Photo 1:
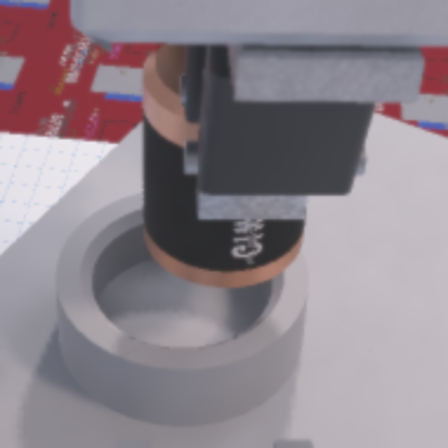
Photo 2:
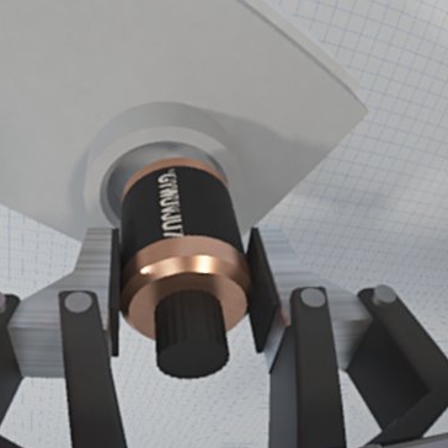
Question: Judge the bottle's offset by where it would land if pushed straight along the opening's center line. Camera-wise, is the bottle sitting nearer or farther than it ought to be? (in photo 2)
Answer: nearer

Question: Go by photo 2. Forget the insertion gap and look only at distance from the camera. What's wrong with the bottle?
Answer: Too close to the camera.

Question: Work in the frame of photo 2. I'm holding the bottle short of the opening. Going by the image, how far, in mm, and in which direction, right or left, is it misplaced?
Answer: 3 mm, right
